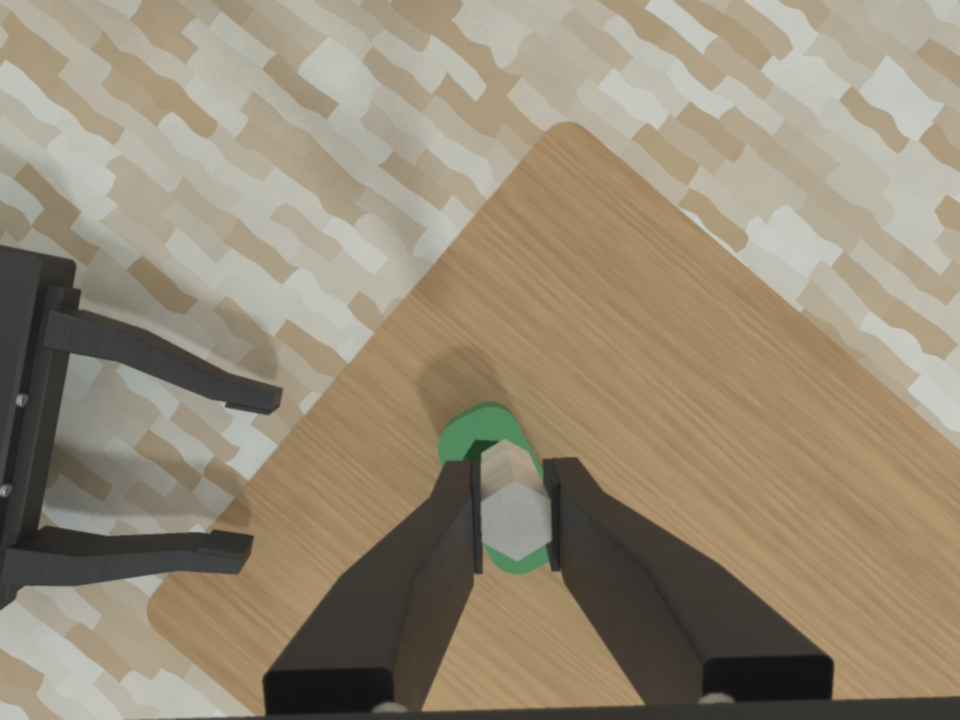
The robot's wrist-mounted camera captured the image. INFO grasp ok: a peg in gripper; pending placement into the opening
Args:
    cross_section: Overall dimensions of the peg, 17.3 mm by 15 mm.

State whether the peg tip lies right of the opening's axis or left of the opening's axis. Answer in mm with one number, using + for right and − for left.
+6.1
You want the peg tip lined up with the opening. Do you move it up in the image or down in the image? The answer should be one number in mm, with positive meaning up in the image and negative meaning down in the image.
-5.9
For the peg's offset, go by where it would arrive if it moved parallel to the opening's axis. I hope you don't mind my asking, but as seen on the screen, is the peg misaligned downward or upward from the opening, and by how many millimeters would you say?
Upward, 5.9 mm
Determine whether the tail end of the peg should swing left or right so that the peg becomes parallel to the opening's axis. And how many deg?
0°
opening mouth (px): [485, 459]
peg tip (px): [505, 466]
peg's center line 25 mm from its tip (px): [508, 482]
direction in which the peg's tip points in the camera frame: [0.00, -0.01, 1.00]
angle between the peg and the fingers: 8°
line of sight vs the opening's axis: 10°
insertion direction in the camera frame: [0.00, -0.01, 1.00]
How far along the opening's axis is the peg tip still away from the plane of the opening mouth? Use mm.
Can't tell exactly from nearly end-on: roughly 35 to 61 mm. A side view would settle it.
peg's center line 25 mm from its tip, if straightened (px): [508, 482]
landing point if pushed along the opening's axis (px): [501, 444]
